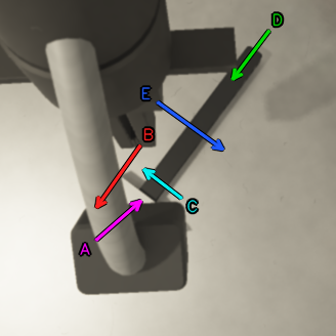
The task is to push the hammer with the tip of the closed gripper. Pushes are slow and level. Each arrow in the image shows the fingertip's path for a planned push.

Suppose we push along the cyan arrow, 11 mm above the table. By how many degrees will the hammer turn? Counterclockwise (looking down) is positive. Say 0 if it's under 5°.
44
